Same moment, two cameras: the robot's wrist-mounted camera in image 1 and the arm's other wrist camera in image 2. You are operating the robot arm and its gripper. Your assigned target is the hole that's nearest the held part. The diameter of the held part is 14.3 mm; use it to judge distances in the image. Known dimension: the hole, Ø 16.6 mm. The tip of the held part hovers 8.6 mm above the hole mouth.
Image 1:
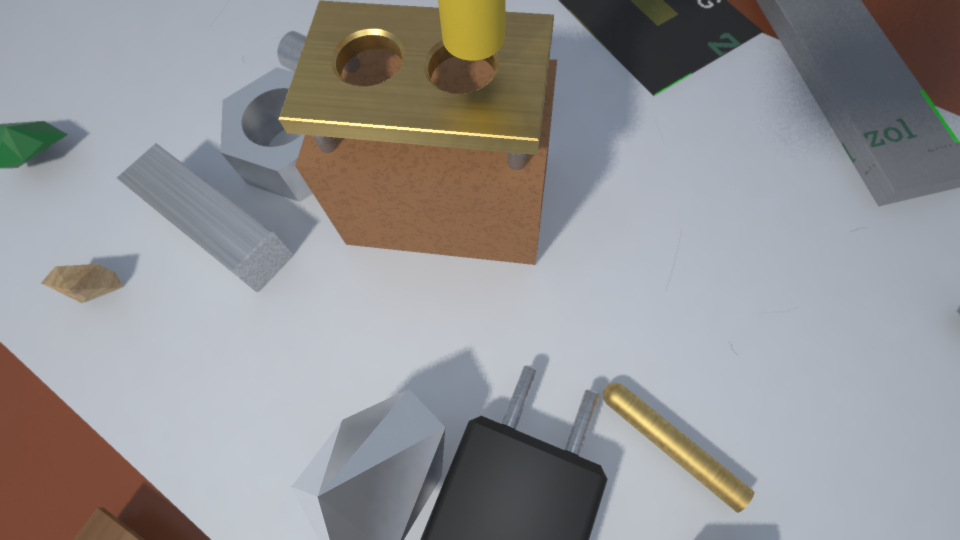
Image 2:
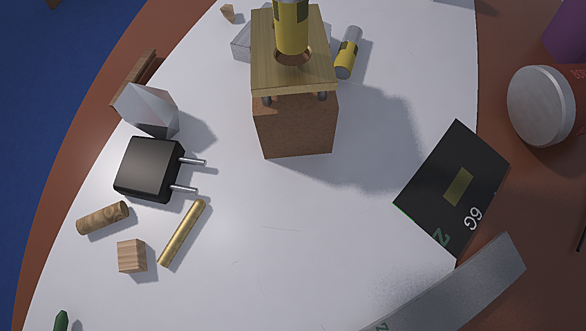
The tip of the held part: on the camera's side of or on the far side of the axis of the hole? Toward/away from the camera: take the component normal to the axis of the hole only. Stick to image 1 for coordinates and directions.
camera's side
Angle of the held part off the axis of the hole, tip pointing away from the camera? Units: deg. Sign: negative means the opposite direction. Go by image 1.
-0.1
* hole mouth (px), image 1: (461, 63)
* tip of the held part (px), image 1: (473, 37)
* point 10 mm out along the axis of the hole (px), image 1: (457, 31)
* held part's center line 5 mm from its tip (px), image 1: (472, 20)
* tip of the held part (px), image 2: (292, 44)
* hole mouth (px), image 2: (292, 52)
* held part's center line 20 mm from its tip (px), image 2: (290, 10)
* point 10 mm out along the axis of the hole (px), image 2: (291, 37)
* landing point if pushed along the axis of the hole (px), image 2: (293, 57)
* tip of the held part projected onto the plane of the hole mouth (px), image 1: (476, 65)
